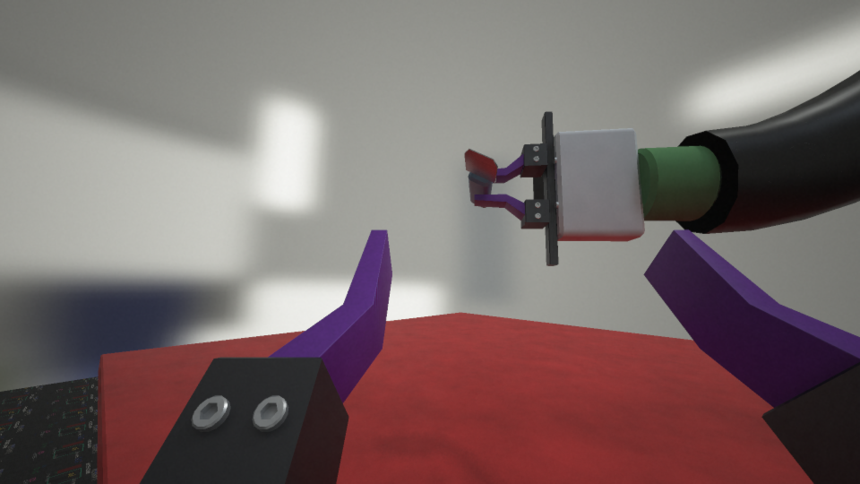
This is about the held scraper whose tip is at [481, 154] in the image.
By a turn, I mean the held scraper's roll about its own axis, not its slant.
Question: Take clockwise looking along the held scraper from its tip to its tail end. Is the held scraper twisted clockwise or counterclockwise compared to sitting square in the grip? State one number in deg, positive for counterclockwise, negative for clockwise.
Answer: -27
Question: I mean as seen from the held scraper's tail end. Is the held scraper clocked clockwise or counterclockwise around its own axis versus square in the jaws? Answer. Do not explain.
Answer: Counterclockwise
